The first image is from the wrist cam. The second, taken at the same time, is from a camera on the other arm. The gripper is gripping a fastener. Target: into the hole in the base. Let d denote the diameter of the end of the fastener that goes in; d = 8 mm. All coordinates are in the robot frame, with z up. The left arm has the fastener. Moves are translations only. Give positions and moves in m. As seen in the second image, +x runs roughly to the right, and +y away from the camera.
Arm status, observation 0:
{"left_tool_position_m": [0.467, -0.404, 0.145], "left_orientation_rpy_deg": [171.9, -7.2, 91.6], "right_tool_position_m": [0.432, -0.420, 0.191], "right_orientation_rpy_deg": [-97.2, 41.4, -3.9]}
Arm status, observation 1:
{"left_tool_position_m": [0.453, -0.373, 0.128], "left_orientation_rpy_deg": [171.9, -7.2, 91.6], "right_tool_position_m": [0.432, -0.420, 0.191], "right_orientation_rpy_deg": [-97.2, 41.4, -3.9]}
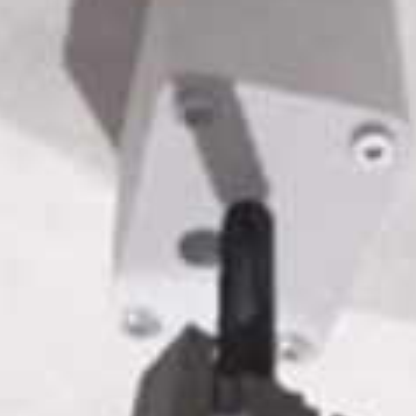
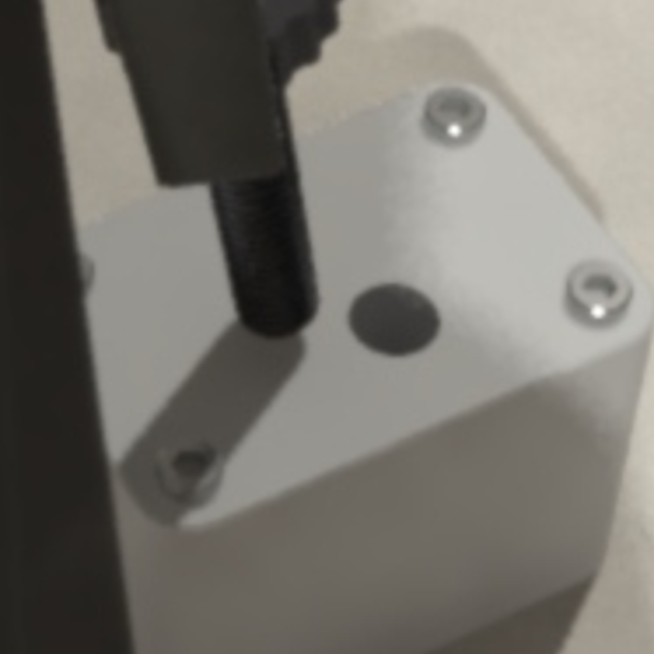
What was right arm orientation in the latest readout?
[-97.2, 41.4, -3.9]
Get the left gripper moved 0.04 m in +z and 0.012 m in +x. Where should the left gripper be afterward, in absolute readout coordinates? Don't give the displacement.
[0.465, -0.373, 0.168]
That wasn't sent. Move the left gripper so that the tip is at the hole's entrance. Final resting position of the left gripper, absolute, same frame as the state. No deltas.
[0.464, -0.373, 0.124]
